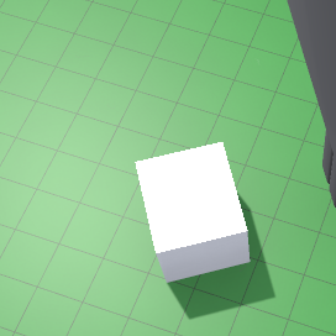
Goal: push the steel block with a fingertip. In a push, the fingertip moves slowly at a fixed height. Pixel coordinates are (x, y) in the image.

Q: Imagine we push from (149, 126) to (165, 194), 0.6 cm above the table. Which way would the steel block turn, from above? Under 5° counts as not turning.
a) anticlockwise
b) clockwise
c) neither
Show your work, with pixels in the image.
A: In the image, it goes mostly down.
The center of mass is at (194, 213). Projected to the push's height, it's at (195, 221).
The push's line passes left of the center of mass.
Pushing down, left of the center of mass, turns it counterclockwise.
Answer: a
